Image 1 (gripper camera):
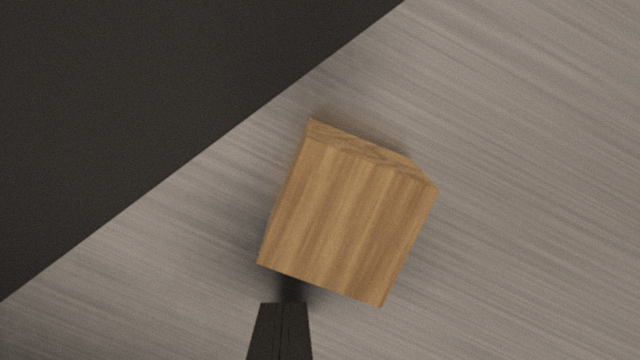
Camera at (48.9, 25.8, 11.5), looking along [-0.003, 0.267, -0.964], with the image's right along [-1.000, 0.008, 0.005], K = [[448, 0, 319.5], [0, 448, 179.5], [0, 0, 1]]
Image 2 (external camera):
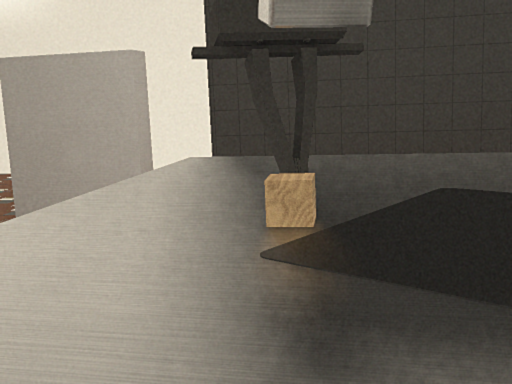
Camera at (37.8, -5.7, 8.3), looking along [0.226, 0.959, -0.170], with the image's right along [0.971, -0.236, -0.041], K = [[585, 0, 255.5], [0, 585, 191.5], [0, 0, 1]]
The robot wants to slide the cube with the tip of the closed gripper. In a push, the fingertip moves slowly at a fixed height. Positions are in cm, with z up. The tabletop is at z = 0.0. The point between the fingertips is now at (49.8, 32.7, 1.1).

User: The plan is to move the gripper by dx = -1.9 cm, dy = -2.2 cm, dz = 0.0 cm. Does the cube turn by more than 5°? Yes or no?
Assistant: Yes
